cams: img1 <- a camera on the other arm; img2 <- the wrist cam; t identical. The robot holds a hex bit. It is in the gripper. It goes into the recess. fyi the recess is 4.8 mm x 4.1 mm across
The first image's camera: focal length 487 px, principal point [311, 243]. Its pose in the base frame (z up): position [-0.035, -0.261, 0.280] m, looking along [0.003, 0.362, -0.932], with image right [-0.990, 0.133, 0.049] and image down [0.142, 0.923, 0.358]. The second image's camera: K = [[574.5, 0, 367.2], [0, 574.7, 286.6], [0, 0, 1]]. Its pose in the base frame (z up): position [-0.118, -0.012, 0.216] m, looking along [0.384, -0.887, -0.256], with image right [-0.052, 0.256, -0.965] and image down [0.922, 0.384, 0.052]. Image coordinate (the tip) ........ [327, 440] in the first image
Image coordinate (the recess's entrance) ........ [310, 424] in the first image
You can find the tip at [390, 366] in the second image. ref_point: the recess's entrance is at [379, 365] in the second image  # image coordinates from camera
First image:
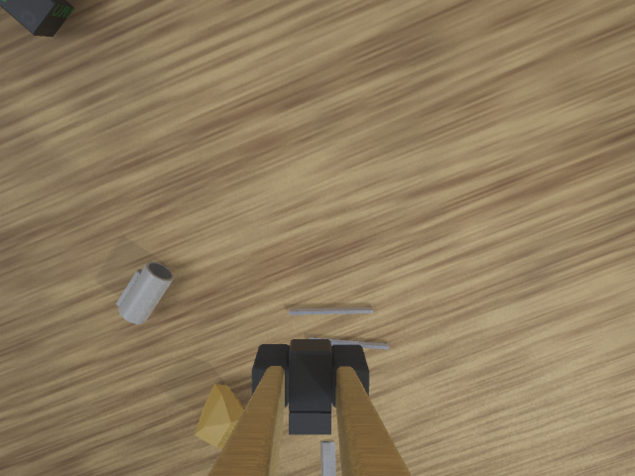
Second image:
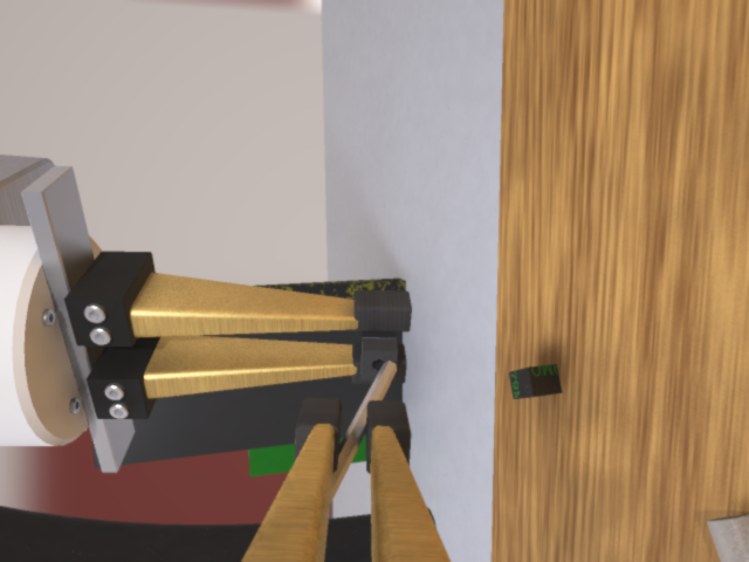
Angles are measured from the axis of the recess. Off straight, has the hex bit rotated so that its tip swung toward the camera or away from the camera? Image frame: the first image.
Away from the camera
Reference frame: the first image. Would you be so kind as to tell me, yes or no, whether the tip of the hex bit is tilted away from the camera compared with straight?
Yes
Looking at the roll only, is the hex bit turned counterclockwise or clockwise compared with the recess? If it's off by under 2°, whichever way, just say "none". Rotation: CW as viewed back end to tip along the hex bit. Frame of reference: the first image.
Counterclockwise
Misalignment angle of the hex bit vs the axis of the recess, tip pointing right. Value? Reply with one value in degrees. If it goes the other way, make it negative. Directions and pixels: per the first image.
-2.1
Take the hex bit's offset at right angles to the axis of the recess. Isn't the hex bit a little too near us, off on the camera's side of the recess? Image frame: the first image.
No
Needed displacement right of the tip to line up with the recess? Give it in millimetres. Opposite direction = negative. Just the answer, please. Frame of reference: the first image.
-5.1
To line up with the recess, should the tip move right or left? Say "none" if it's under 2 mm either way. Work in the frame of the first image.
Left
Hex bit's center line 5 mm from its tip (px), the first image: [328, 458]
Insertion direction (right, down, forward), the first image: [0.01, -0.99, -0.14]
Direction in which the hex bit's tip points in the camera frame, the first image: [-0.02, -0.98, 0.21]
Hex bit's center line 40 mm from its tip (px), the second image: [342, 459]
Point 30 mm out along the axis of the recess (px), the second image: [383, 436]
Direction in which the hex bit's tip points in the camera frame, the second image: [0.33, -0.45, 0.83]
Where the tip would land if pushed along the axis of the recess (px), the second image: [389, 353]
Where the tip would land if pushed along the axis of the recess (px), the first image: [327, 419]
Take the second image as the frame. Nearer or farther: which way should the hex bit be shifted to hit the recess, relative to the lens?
Farther
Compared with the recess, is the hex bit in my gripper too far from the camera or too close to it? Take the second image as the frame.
It's too close to the camera.
